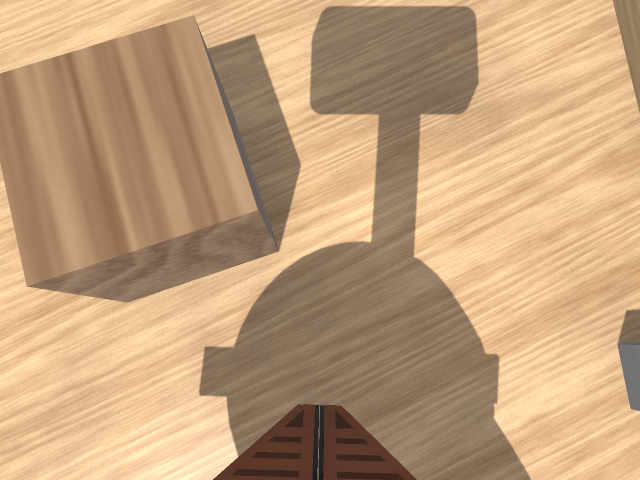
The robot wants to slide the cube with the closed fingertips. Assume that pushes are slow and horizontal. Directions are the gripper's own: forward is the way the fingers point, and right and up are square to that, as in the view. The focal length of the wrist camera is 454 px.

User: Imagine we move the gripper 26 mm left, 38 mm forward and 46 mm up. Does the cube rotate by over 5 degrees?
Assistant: Yes
